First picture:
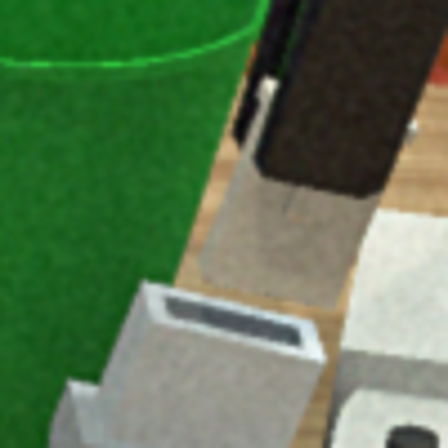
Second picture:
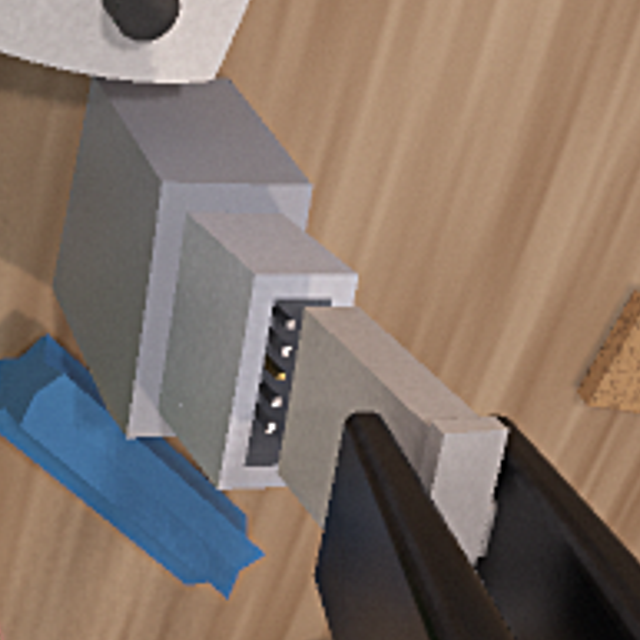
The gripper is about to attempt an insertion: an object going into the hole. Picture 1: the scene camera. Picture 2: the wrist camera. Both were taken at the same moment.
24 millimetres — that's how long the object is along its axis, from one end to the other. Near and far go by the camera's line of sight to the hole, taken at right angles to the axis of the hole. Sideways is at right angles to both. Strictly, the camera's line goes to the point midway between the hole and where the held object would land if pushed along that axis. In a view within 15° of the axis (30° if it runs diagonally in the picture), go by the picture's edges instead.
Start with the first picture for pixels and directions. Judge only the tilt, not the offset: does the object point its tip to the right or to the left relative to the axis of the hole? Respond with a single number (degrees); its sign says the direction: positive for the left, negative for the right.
-1
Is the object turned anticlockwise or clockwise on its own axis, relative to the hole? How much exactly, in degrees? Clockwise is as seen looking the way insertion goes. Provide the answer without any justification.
2 deg anticlockwise
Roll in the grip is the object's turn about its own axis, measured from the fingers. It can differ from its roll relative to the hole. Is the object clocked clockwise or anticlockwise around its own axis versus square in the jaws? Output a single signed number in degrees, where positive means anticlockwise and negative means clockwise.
0
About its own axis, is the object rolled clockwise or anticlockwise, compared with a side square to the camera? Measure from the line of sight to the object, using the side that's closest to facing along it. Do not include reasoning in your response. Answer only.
anticlockwise
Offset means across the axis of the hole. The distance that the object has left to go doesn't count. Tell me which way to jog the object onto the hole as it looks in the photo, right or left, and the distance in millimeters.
Left, 2 millimeters
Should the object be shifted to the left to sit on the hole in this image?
Yes
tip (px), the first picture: [264, 288]
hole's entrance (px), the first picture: [233, 321]
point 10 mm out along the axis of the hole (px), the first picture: [264, 247]
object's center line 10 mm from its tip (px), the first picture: [295, 213]
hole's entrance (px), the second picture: [287, 384]
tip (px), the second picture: [315, 389]
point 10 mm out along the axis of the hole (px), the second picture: [337, 435]
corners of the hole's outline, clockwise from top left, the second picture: [274, 298], [332, 298], [300, 464], [243, 467]
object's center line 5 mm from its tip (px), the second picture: [340, 416]
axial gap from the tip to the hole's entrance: 5 mm
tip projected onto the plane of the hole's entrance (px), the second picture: [291, 365]
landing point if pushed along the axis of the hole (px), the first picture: [248, 325]
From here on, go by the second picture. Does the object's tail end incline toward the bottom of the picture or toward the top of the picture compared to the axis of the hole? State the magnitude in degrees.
1 deg down
